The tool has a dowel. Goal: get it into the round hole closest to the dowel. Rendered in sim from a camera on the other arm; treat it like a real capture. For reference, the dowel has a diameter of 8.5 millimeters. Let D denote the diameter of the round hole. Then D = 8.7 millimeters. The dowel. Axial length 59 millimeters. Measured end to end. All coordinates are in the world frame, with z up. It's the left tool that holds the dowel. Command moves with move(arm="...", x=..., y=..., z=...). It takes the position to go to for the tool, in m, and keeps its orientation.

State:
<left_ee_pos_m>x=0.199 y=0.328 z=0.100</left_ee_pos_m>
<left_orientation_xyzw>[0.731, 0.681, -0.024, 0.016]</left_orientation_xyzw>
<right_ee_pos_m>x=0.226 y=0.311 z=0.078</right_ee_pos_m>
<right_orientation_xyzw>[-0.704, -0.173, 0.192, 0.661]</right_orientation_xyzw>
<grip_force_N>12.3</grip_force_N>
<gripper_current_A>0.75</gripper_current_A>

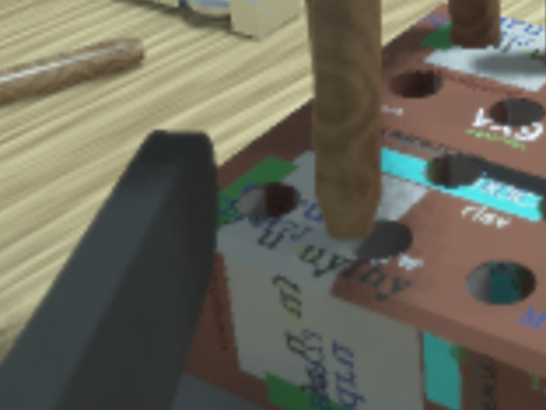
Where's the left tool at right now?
x=0.199 y=0.328 z=0.100
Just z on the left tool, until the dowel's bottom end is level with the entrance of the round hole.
move(arm="left", x=0.199, y=0.328, z=0.098)
